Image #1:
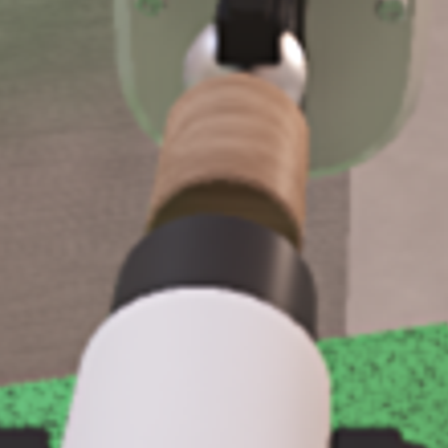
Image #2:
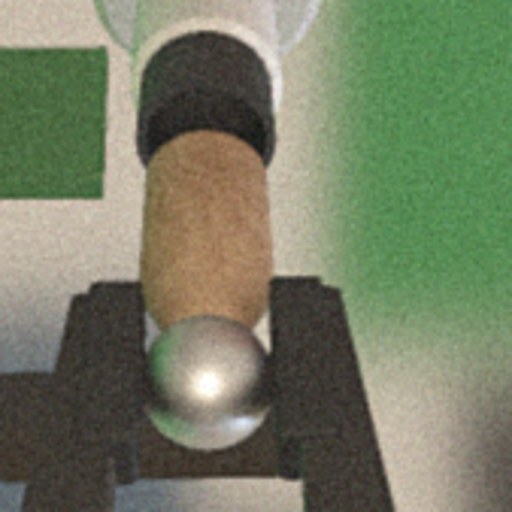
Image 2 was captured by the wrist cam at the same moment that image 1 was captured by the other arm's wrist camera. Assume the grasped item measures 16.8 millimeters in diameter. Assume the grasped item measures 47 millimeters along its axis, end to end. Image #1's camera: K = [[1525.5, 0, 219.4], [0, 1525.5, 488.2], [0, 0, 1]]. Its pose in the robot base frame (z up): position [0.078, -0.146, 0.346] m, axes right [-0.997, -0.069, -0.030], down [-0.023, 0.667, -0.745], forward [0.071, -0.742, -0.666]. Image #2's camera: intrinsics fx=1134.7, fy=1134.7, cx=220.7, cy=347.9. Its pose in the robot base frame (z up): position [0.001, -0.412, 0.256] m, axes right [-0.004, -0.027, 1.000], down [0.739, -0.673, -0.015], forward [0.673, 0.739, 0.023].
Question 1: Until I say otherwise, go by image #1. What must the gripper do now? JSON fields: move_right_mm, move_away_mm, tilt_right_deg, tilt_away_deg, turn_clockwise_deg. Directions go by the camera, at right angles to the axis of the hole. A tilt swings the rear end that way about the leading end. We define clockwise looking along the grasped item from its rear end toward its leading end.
{"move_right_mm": 0.0, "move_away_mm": 0.0, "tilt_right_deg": 0, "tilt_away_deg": 0, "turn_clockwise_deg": 0}
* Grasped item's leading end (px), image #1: (223, 246)
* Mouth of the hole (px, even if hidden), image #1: (215, 302)
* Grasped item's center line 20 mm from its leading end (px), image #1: (234, 153)
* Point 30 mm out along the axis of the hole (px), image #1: (234, 155)
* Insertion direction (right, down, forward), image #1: [-0.07, 0.66, -0.75]
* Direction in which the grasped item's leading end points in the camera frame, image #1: [-0.07, 0.66, -0.75]
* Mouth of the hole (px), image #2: (206, 141)
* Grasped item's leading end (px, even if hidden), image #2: (206, 183)
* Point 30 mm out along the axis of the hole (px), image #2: (206, 271)
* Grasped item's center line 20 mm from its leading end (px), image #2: (206, 274)
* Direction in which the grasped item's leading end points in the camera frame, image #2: [-0.01, -0.67, 0.74]
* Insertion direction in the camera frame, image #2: [-0.01, -0.67, 0.74]
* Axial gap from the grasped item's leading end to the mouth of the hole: 10.5 mm
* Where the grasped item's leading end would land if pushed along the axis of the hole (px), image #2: (206, 141)
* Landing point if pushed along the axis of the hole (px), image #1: (215, 302)
